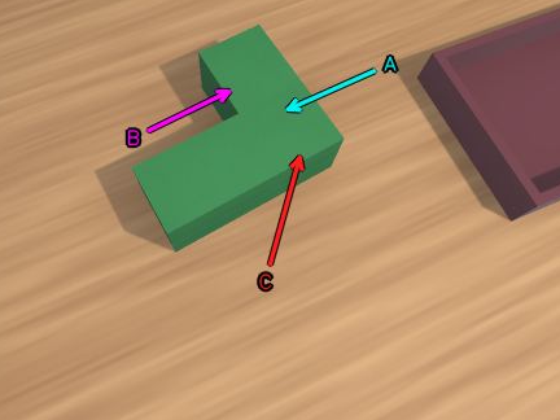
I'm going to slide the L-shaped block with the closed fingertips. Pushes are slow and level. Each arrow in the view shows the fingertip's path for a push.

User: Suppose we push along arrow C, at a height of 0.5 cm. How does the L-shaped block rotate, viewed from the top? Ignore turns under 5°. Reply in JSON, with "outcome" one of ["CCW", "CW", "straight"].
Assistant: {"outcome": "CCW"}
